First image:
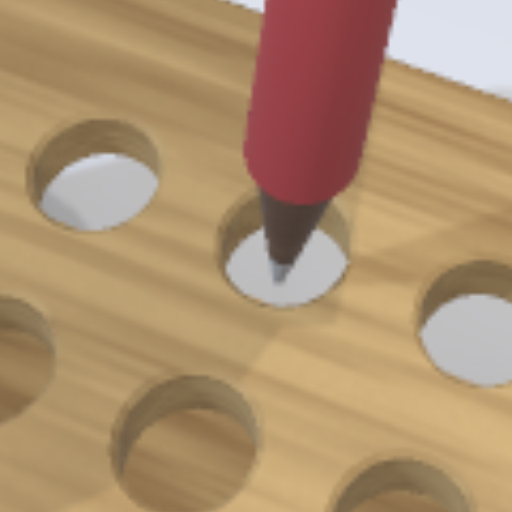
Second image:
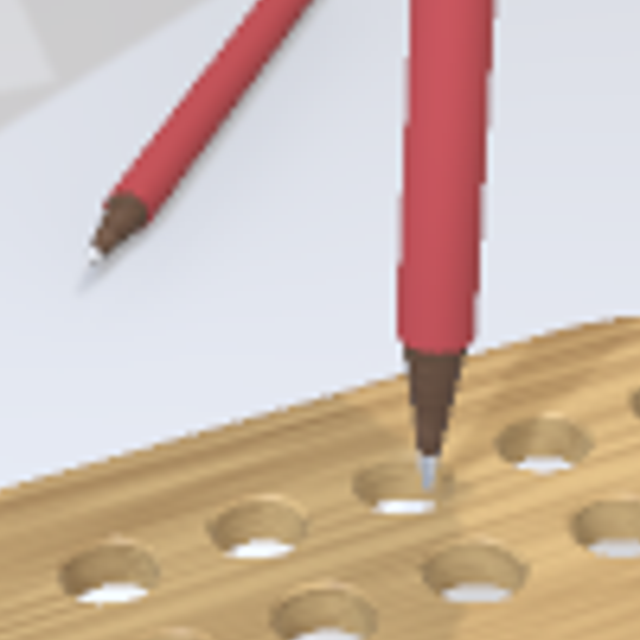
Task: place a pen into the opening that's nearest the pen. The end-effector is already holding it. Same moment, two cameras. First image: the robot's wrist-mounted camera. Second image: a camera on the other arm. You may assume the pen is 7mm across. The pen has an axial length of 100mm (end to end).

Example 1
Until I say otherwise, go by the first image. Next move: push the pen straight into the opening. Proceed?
No. Tilt the pen's back end 6° left, pivoting on its bottom. Move the pen 0.6 mm right and 3.2 mm farther from the camera. Then guide it straight in.

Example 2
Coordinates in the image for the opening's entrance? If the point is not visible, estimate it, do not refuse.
[286, 242]

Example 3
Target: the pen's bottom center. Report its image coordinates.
[278, 279]

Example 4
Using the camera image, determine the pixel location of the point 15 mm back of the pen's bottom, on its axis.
[301, 157]

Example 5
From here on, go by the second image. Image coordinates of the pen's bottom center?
[427, 488]

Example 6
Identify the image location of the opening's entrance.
[403, 482]

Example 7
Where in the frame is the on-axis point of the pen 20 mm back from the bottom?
[437, 290]

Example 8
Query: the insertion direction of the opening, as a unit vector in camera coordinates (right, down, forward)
[0.08, 0.92, 0.40]

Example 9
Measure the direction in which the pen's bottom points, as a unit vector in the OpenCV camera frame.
[-0.01, 0.94, 0.34]

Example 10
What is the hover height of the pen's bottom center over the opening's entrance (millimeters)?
1.0

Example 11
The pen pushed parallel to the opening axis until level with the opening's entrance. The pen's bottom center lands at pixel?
[427, 497]

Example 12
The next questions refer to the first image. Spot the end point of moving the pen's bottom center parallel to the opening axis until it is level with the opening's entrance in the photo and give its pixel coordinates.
[278, 287]

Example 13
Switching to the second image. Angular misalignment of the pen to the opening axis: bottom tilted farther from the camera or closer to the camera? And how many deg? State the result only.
4° closer

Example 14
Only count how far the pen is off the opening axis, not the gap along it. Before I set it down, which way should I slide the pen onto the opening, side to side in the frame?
Left

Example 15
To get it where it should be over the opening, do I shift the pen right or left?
left
